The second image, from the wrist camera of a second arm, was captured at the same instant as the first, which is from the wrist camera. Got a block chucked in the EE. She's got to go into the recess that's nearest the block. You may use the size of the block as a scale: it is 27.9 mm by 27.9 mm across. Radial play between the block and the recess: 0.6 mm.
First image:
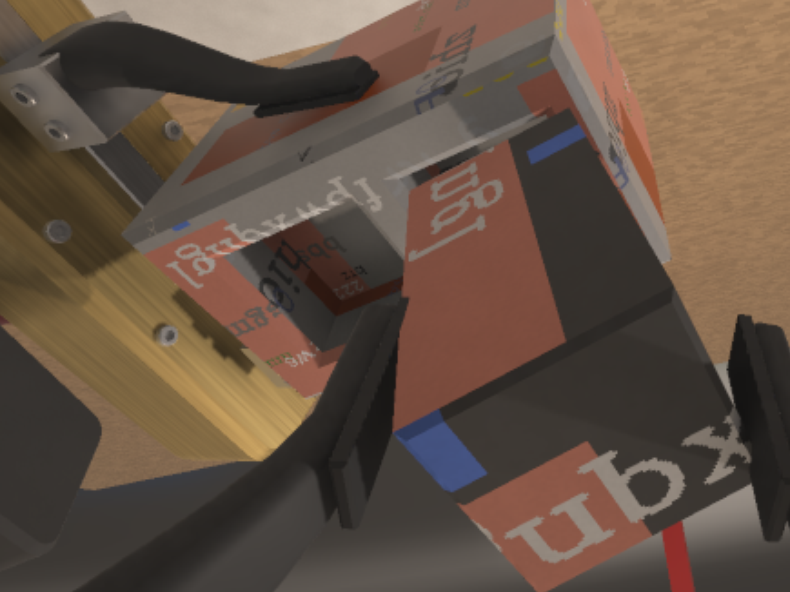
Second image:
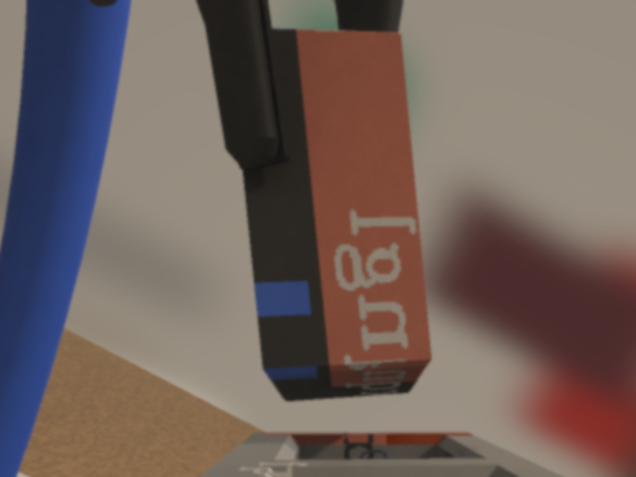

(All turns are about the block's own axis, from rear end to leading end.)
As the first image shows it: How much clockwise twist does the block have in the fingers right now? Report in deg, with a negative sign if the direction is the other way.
-29
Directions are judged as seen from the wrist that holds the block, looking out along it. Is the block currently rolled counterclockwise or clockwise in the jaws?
counterclockwise
